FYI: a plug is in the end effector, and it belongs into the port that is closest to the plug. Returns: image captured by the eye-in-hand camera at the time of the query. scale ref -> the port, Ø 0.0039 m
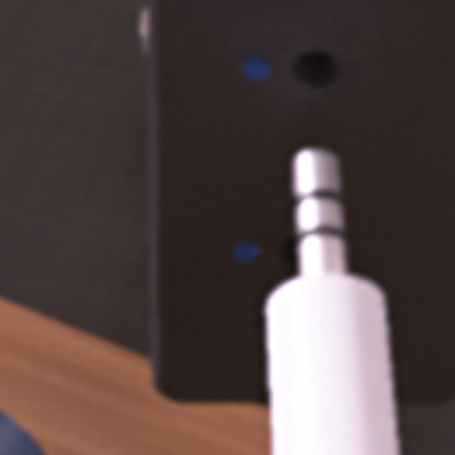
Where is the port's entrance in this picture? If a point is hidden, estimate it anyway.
[316, 68]
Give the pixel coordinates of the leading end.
[315, 158]
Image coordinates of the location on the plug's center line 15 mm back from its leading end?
[327, 316]
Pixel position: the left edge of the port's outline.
[291, 69]
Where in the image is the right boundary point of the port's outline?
[340, 68]
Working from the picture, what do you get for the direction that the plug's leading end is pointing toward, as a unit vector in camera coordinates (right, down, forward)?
[-0.10, -0.83, 0.54]
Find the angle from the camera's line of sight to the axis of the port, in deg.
42
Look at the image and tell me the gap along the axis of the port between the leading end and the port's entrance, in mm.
3.0
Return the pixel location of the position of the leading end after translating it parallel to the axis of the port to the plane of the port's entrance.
[314, 132]
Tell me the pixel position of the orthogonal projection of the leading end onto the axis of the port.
[317, 94]
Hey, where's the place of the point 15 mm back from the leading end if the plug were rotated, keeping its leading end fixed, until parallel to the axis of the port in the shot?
[321, 300]
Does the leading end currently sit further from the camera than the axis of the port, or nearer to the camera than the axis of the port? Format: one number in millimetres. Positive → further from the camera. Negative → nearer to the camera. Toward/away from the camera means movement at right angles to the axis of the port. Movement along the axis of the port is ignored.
7.2
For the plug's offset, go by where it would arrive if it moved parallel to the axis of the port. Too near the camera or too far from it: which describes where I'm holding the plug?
Too far from it.
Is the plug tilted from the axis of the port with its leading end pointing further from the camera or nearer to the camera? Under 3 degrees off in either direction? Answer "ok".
nearer
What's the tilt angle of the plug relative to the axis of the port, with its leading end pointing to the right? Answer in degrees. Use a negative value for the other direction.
-1
